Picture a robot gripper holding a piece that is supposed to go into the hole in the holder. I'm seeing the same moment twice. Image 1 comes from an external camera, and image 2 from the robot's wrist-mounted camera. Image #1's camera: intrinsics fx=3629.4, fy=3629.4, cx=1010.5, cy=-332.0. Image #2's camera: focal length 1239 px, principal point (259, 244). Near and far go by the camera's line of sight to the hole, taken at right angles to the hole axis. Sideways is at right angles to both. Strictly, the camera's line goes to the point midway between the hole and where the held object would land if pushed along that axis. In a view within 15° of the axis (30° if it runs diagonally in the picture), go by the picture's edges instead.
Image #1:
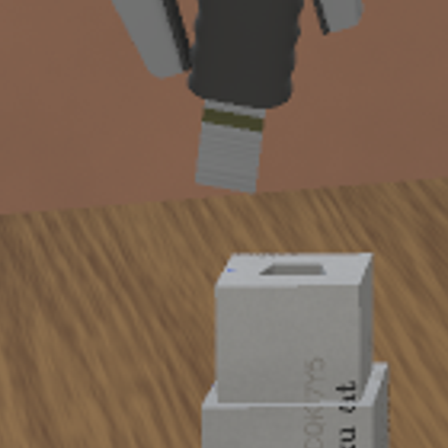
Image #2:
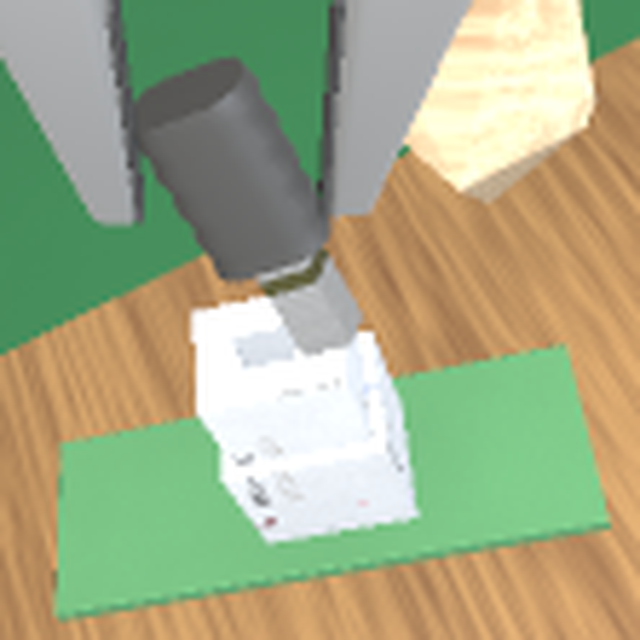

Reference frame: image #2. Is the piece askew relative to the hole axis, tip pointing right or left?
right

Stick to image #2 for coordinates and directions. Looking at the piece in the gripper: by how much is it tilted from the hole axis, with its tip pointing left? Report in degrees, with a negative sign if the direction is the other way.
-4
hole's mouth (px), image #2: (266, 347)
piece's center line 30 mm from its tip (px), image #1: (249, 13)
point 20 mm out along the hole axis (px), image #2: (225, 271)
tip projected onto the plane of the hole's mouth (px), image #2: (349, 381)
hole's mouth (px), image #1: (294, 269)
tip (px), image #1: (228, 180)
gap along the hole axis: 12 mm

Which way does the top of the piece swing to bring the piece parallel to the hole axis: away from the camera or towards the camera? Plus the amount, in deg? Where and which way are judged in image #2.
towards, 19°
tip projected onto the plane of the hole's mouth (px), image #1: (229, 254)

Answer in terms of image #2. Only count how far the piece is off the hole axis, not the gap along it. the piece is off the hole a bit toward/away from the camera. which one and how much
toward, 11 mm

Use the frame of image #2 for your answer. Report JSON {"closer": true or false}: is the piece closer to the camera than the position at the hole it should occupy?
{"closer": true}
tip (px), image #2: (329, 338)

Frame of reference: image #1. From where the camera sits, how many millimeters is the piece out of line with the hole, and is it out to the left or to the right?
10 mm, to the left

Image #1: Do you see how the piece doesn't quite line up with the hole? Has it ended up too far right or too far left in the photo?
It's ended up too far left.
